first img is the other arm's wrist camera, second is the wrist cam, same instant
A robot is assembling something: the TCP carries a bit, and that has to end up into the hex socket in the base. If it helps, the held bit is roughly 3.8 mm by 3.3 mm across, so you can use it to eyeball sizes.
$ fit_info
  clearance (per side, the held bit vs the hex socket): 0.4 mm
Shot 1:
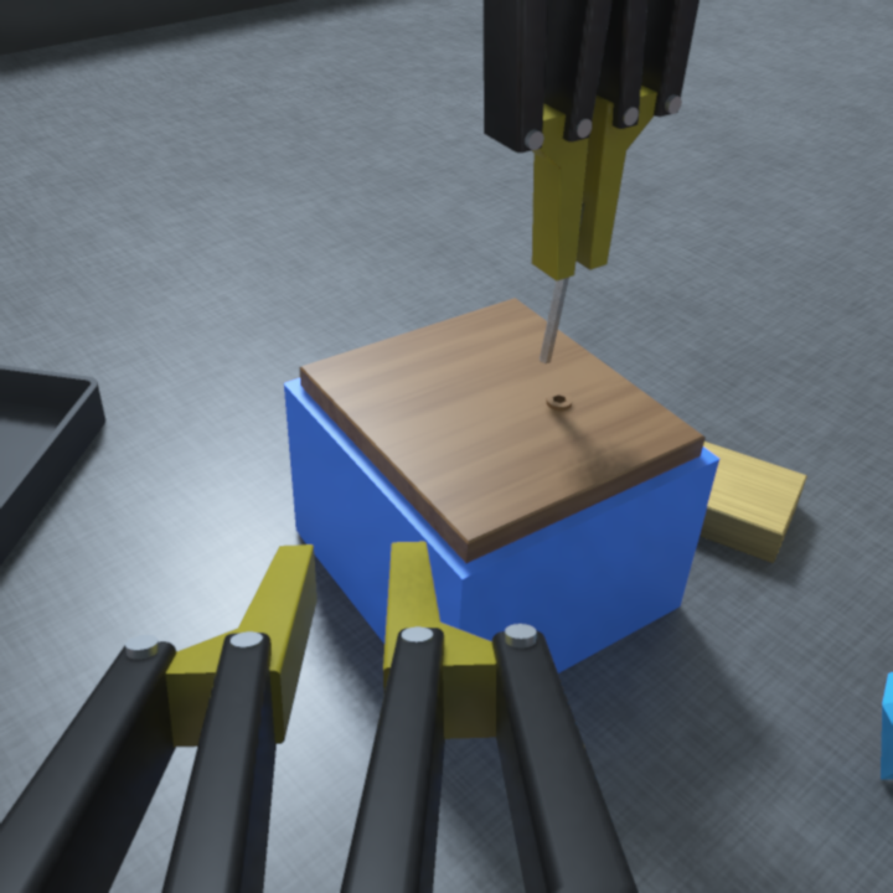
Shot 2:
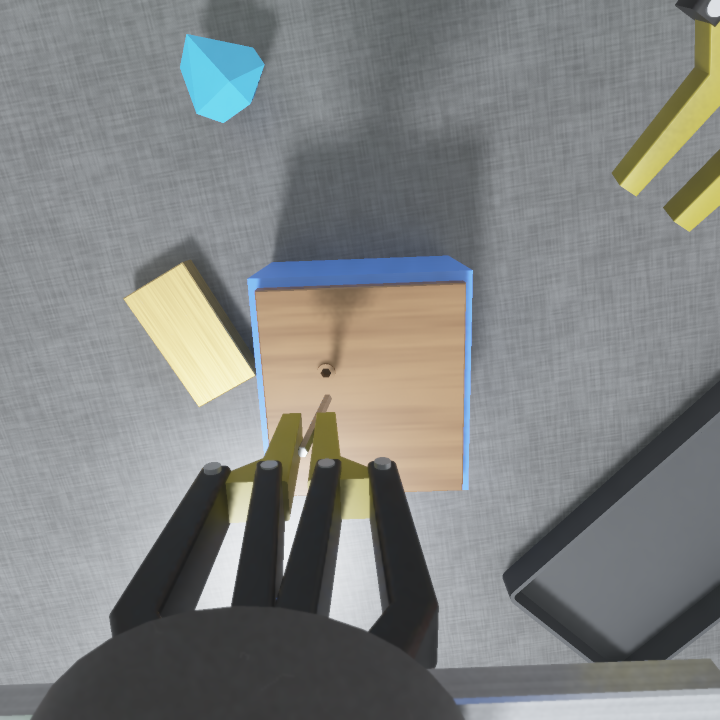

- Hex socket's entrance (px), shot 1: (559, 399)
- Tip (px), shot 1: (544, 361)
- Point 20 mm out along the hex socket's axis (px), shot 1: (566, 343)
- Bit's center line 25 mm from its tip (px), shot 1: (560, 287)
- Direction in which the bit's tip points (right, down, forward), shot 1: [-0.12, 0.80, 0.59]
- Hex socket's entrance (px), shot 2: (325, 373)
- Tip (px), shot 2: (327, 398)
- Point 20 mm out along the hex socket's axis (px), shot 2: (322, 388)
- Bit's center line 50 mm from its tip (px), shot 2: (303, 451)
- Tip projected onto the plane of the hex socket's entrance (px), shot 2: (329, 390)
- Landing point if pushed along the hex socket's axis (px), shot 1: (541, 387)

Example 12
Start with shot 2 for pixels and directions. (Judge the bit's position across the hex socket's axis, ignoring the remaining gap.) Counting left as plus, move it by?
2.6 mm

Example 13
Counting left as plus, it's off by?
-2.6 mm

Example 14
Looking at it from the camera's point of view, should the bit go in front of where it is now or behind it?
front

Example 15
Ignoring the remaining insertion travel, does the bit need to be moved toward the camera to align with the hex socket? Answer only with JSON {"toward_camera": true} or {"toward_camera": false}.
{"toward_camera": true}

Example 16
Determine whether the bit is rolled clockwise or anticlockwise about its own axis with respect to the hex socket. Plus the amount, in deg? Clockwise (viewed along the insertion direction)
Hard to tell from this view: somewhere between 24 degrees clockwise and 4 degrees anticlockwise. A closer look or another angle would help.

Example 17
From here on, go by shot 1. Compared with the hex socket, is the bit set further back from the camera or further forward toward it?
Further back

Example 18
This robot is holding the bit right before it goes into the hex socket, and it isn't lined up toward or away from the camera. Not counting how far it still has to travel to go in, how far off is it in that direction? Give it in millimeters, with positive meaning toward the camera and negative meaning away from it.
-5.0 mm

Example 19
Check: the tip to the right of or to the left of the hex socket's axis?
Left
